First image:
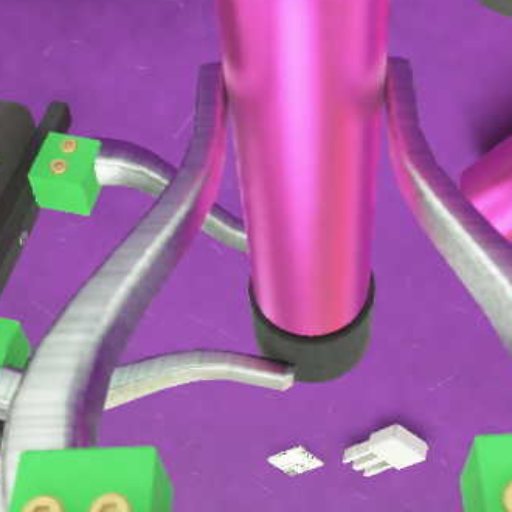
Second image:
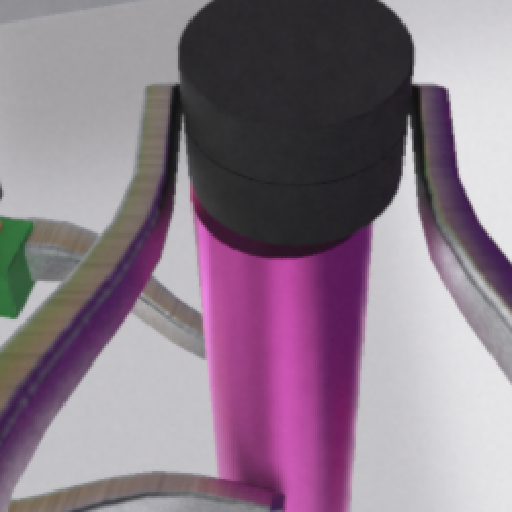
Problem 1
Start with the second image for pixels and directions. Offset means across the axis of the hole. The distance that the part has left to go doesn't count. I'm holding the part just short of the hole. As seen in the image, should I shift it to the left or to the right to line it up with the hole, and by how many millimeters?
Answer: To the right, 2.0 mm
